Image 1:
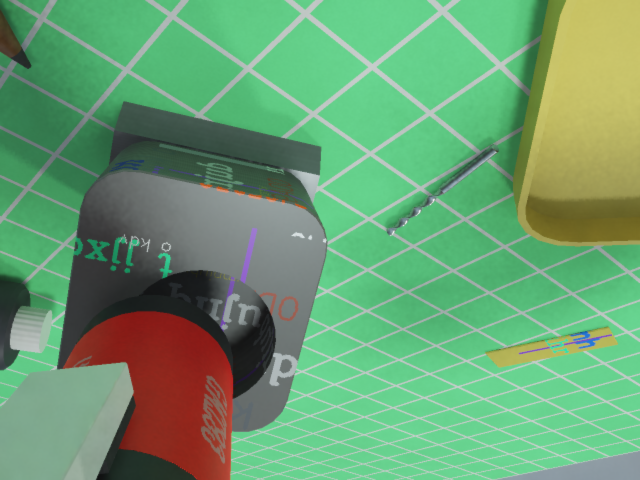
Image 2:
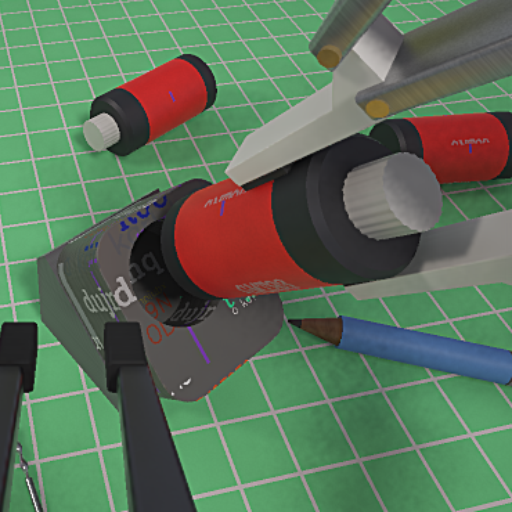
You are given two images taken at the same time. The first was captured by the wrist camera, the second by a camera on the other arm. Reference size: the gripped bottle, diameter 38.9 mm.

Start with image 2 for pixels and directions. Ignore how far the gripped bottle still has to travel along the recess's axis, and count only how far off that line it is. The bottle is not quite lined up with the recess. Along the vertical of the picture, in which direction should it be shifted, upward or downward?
Downward
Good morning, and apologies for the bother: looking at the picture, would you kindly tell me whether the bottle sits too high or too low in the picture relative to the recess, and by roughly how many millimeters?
Too high, by 6.8 mm
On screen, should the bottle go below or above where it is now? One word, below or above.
below
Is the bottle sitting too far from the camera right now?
Yes
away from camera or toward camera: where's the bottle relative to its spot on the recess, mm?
away from camera, 8.4 mm
